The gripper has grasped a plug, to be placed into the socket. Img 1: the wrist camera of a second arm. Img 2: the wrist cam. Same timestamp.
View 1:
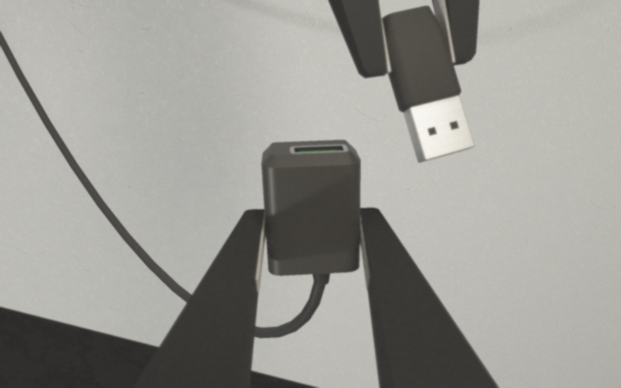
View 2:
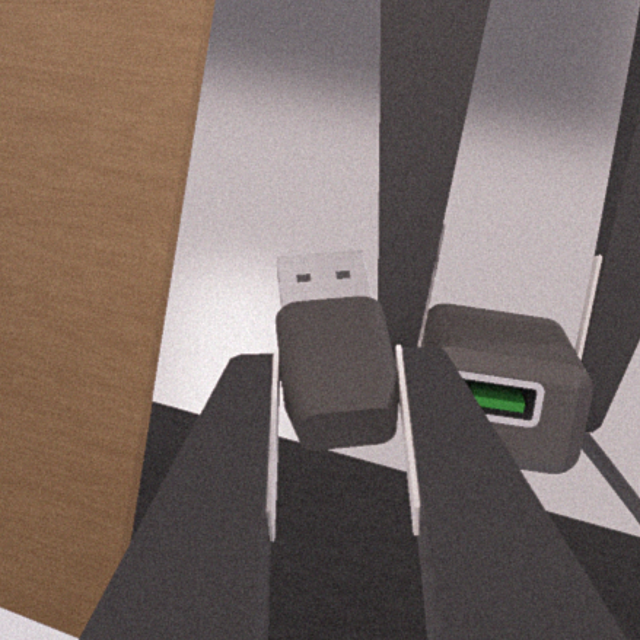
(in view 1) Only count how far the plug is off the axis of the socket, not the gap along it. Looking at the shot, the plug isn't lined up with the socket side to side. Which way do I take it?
Left
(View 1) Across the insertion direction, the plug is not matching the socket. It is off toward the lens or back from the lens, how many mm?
Toward the lens, 11 mm.
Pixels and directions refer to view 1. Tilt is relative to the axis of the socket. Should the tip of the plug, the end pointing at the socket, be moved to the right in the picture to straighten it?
No
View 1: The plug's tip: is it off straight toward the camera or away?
Toward, by 21°.
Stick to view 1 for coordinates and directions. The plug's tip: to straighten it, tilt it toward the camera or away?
Away, by 21°.
